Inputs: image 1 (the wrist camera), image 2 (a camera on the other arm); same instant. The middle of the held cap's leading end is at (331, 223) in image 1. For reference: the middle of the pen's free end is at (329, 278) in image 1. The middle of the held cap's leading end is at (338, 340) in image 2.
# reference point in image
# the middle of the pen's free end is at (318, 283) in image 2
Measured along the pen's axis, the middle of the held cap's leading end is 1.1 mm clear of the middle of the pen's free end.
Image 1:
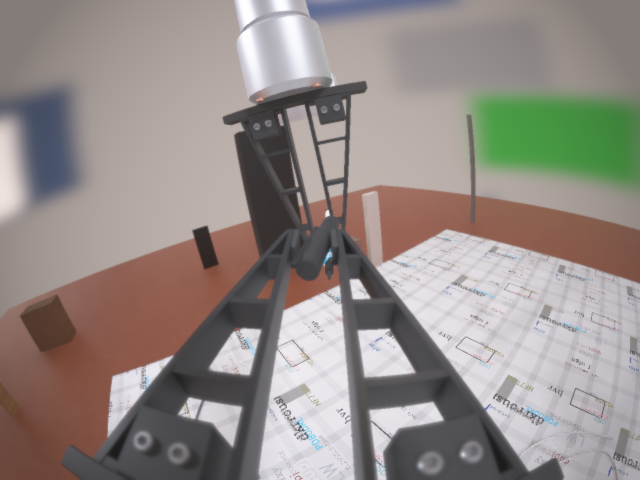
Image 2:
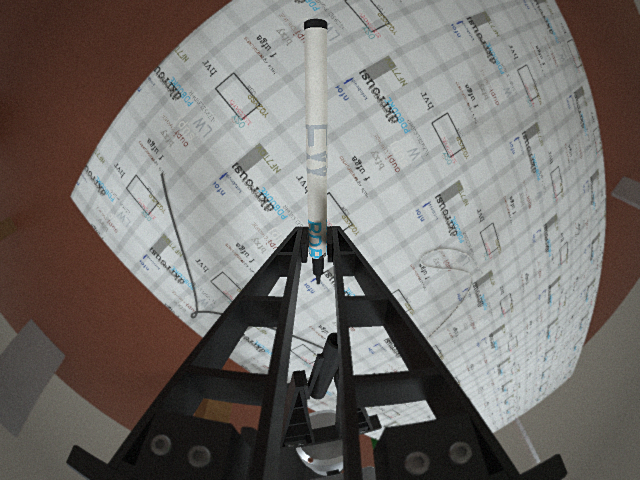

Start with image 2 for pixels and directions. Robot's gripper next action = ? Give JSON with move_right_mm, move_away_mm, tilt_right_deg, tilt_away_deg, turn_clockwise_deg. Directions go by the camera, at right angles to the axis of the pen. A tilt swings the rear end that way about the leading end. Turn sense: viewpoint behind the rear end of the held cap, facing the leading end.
{"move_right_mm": -10.0, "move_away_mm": 37.7, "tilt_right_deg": 11, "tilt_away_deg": 2, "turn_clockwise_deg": 0}
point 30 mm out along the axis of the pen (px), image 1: (328, 309)
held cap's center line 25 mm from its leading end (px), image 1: (321, 242)
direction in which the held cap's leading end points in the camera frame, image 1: [0.23, -0.43, 0.87]
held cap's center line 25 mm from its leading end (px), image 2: (326, 369)
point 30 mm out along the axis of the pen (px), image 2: (318, 319)
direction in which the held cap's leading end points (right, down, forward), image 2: [0.19, -0.86, -0.47]
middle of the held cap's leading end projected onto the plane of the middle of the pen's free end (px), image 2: (338, 338)
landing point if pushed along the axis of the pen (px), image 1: (331, 222)
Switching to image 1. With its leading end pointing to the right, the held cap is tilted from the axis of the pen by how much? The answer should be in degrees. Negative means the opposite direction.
+11.4
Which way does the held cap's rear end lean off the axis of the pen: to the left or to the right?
left
